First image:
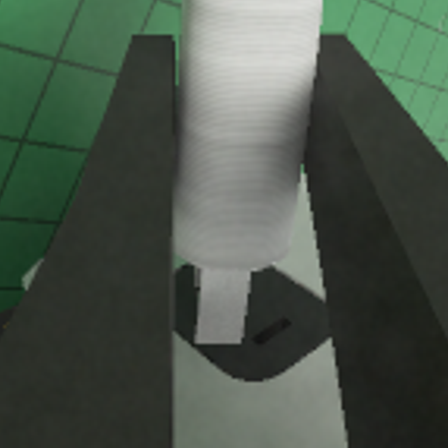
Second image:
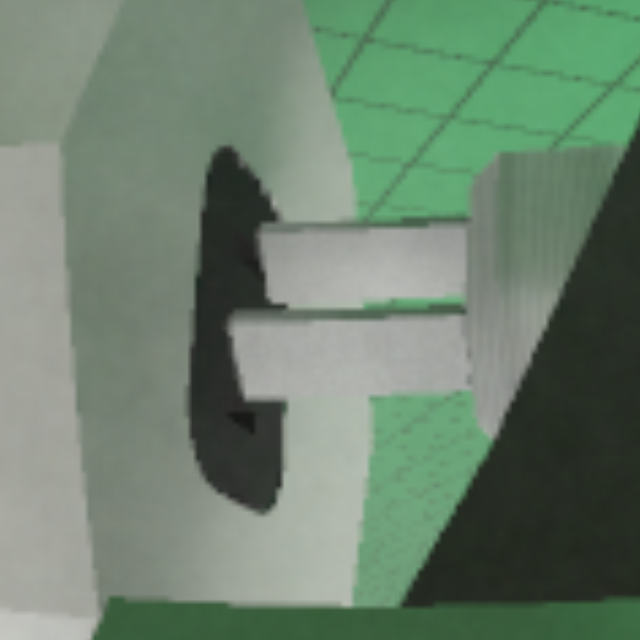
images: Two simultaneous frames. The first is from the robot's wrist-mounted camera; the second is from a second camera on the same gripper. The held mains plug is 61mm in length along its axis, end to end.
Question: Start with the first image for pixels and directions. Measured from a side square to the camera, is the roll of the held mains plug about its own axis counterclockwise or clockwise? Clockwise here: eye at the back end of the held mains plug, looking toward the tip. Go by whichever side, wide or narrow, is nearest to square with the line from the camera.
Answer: Counterclockwise
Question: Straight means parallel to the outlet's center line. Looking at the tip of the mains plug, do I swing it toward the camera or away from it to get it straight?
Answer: Away
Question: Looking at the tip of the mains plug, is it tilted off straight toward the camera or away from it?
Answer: Toward
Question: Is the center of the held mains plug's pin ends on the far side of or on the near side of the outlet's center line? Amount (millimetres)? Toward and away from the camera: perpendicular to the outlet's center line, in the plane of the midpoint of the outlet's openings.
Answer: Near side, 3 mm
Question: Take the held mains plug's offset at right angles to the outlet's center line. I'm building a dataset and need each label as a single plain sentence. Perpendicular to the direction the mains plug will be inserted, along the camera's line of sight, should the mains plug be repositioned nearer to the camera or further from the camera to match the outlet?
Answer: It should be repositioned further from the camera.
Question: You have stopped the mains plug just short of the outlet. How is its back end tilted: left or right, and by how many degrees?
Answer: Right, 3°
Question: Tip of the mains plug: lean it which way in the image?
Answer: Right
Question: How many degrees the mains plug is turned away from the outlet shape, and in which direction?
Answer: 40° clockwise
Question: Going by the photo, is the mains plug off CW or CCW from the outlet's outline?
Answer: It's off 40° CW.
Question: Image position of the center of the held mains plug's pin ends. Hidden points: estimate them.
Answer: [216, 313]
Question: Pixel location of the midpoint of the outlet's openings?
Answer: [241, 308]
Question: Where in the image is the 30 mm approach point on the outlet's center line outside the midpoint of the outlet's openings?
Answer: [251, 151]
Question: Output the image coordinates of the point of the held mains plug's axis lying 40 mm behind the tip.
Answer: [240, 70]
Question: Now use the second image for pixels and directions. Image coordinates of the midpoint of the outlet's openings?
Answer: [245, 333]
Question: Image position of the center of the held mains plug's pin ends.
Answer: [248, 307]
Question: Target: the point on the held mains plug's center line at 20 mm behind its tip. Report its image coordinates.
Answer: [520, 296]
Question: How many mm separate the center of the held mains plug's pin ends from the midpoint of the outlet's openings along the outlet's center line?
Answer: 2 mm
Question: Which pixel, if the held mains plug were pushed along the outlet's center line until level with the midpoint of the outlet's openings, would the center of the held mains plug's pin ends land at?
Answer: [224, 307]
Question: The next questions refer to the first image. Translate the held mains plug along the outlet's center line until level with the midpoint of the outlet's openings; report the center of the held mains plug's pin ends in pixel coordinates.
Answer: [215, 321]
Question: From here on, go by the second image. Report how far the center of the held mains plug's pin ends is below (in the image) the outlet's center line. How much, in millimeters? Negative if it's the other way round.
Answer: -2
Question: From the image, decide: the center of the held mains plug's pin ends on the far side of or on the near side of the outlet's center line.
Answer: Near side
